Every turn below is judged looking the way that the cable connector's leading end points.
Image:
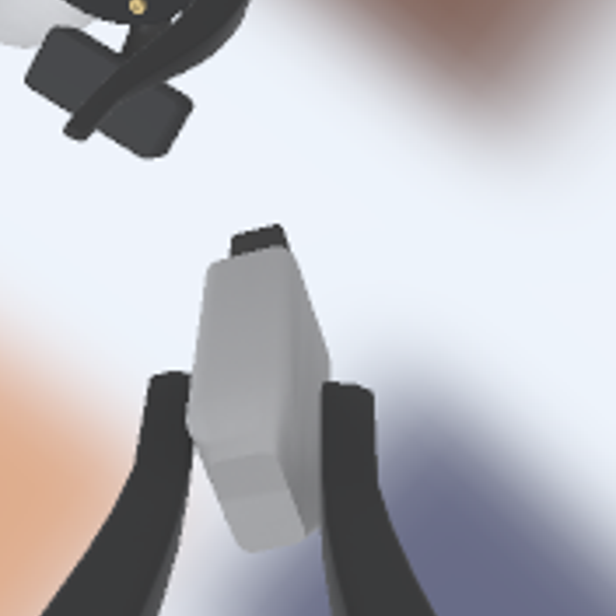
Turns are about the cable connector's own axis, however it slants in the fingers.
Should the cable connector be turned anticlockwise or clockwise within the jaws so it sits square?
Clockwise
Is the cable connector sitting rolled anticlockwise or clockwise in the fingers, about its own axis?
Anticlockwise
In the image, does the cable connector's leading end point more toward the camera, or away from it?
Away
